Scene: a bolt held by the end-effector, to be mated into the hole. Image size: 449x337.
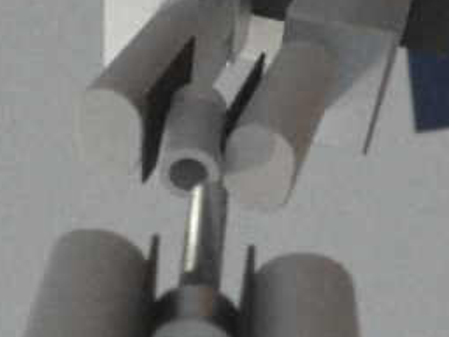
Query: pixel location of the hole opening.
(188, 174)

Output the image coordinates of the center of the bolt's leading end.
(209, 194)

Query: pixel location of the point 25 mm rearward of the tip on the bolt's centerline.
(195, 320)

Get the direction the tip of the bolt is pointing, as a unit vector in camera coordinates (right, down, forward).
[0.09, -0.74, 0.67]

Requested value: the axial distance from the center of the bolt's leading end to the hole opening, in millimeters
23.1 mm

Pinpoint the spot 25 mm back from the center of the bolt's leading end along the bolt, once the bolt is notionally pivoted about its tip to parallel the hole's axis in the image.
(197, 309)

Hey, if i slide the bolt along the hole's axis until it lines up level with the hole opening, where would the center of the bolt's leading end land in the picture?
(218, 116)

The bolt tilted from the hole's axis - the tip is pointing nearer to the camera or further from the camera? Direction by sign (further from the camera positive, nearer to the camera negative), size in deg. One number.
-5.1

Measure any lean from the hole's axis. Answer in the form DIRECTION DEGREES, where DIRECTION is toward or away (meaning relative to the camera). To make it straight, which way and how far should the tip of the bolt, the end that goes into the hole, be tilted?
away 5.1

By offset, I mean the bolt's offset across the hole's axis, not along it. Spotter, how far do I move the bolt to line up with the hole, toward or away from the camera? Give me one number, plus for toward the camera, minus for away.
-13.1 mm

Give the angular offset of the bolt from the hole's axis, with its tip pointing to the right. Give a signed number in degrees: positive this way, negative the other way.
0.2

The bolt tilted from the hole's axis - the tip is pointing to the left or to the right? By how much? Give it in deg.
right, 0.2°
